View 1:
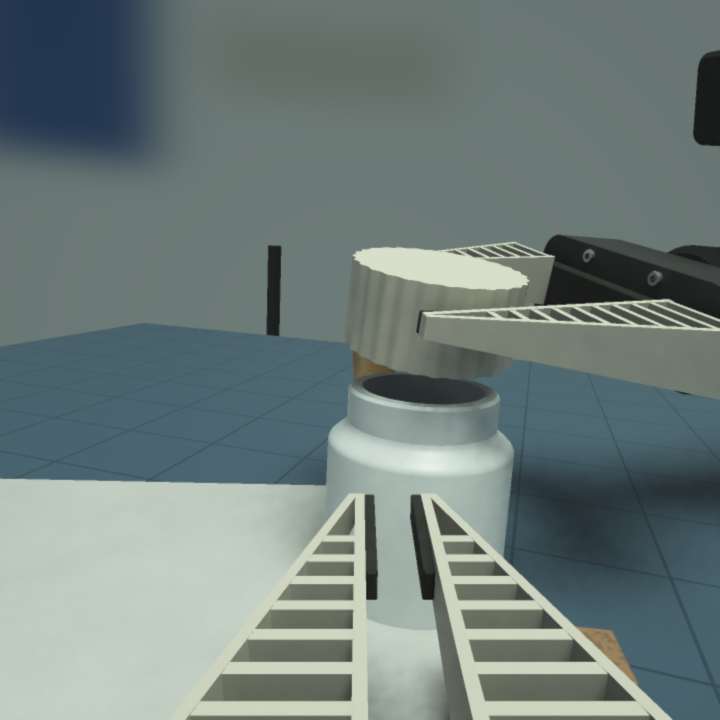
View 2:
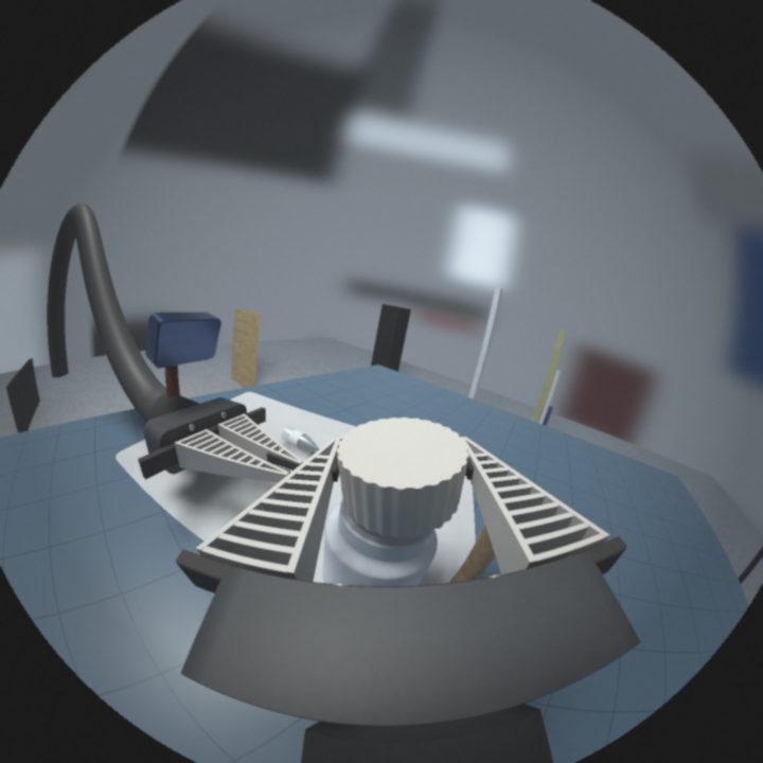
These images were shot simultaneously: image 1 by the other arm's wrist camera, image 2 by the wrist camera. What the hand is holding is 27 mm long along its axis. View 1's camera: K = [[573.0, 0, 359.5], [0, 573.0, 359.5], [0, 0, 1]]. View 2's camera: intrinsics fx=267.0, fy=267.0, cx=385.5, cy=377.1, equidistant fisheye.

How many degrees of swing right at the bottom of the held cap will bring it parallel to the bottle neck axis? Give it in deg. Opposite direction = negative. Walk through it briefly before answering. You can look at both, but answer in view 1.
Bottom at (426, 345)
20 mm back along its center line: (436, 287)
If it were straight, that would be at (430, 285)
The difference has a component of 5.7 px right
At about 3.11 px/mm, that's 5.7 / 3.11 = 1.8 mm
Its rear end leans asin(1.8 / 20) = 5° that way, so its bottom points left
Final answer: 5
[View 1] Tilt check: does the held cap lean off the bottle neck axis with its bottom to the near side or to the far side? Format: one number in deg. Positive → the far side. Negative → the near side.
10
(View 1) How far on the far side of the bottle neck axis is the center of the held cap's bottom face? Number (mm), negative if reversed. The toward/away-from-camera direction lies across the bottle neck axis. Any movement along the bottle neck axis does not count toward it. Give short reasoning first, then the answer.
View 1: bottom at (426, 345), bottle neck at (423, 387)
View 2: bottom at (401, 493), bottle neck at (389, 509)
Let g be the gap along the axis, d the offset away from view 1's camera, and s the offset to the right in view 1
s ≈ 0.0 mm
In view 1 it looks 14.0 mm out along the axis: 0.97 g + 0.23 d = 14.0
In view 2 it looks 3.2 mm across the axis (right is positive): 0.98 d - 0.22 s = 3.2
Solving: g = 13.7 mm, d = 3.3 mm
Final answer: 3.3
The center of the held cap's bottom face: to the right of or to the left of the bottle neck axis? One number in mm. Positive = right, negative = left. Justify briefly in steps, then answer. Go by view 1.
Bottom at (426, 345), bottle neck at (423, 387)
Gap along the axis ≈ 13.6 mm
Pushed straight on, it lands at (423, 385)
Its miss has a component of 0.1 px right
Scale that way ≈ 3.0 px/mm
Offset = 0.1 / 3.0 = 0.0 mm
Final answer: 0.0
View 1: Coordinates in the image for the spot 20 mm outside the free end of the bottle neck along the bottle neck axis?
(427, 328)
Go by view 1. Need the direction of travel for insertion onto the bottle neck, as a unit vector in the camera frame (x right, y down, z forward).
[-0.05, 0.98, 0.19]
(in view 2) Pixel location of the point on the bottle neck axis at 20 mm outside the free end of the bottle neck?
(397, 480)
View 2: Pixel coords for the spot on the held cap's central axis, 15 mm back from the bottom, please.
(402, 468)
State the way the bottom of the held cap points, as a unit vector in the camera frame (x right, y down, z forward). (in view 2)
[0.00, 0.95, 0.30]
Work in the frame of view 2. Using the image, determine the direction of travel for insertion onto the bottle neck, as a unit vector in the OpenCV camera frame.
[-0.19, 0.94, 0.28]
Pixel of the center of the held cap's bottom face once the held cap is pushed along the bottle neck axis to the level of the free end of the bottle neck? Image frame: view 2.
(395, 512)
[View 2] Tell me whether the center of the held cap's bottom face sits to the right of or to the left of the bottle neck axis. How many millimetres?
3.2 mm right
